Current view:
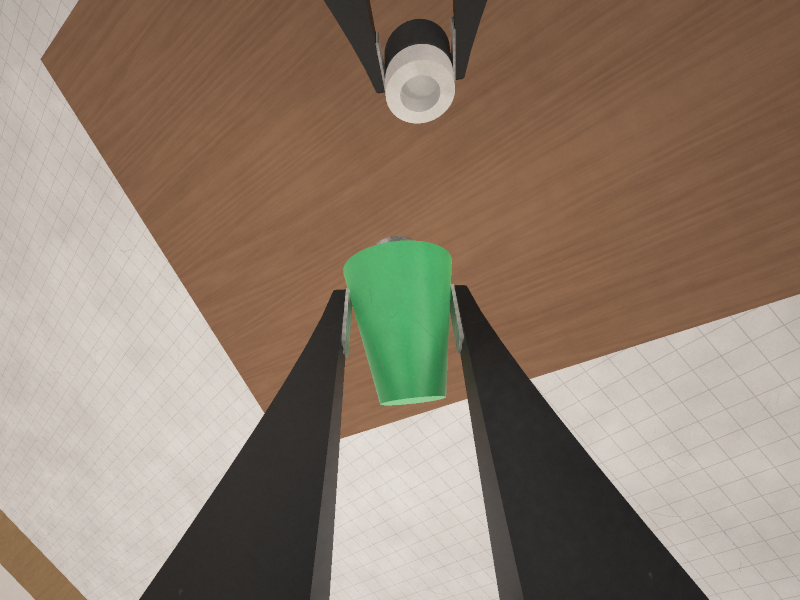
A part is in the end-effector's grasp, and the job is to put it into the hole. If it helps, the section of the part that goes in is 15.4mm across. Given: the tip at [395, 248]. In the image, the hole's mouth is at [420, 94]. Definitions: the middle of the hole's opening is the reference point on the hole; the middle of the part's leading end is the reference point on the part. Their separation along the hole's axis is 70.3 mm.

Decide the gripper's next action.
Tilt the part's back end 3.9° to the left, pivoting on its tip. Move the part 12.1 mm to the right and 2.9 mm away from the viewer. Then push it straight in.
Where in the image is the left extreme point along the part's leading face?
[373, 251]
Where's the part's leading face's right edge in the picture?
[417, 245]
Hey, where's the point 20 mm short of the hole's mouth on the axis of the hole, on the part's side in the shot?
[423, 132]
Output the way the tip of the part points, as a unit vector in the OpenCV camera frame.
[-0.10, -0.93, 0.35]
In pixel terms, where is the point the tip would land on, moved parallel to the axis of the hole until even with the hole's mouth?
[389, 91]
